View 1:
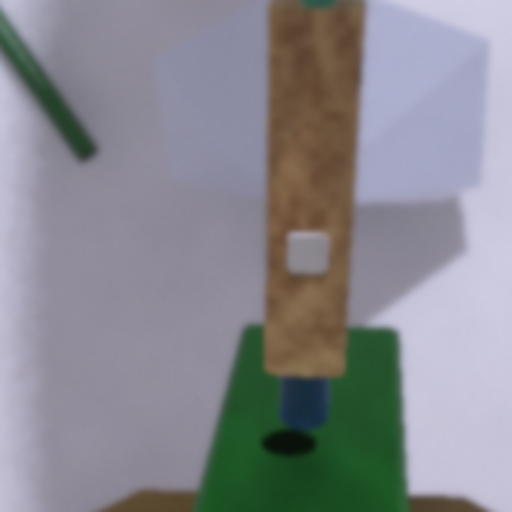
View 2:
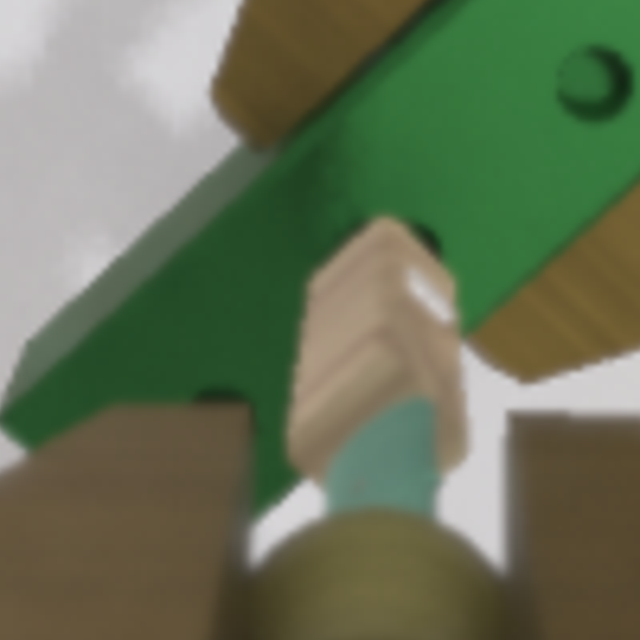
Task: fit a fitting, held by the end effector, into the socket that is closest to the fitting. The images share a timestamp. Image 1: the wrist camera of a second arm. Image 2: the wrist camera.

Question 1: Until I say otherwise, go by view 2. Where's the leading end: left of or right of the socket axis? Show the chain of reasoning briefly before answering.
Leading end at [382, 261], socket at [404, 257]
Gap along the axis ≈ 1.8 mm
Pushed straight in, it lands at [382, 252]
Its miss has a component of 22.3 px left
Scale that way ≈ 16.66 px/mm
Offset = 22.3 / 16.66 = 1.3 mm
So: Left

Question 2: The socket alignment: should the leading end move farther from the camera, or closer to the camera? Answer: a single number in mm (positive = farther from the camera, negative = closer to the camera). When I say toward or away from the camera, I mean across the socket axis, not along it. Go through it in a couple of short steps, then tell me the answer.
View 2: leading end at [382, 261], socket at [404, 257]
View 1: leading end at [303, 418], socket at [289, 442]
Let g be the gap along the axis, d the offset away from view 2's camera, and s the offset to the right in view 2
s ≈ -1.3 mm
In view 2 it looks 0.3 mm out along the axis: 0.29 g + 0.96 d + 0.01 s = 0.3
In view 1 it looks 1.9 mm out along the axis: 0.88 g + 0.35 d - 0.33 s = 1.9
Solving: g = 1.8 mm, d = -0.2 mm
So: 0.2

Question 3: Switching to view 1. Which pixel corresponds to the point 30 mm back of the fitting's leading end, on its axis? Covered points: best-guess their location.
[317, 36]

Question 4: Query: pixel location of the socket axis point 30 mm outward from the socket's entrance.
[290, 63]

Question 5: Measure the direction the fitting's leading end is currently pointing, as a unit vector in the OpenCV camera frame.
[-0.02, 0.89, 0.45]

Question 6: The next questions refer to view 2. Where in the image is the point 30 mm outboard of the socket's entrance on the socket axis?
[408, 439]

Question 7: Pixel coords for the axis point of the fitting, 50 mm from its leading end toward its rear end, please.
[376, 596]

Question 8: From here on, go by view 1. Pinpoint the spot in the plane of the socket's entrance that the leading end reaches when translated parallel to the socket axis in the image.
[303, 438]

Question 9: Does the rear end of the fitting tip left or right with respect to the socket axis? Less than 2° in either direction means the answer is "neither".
neither

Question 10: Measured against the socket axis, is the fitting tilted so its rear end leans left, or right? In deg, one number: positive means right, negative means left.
1
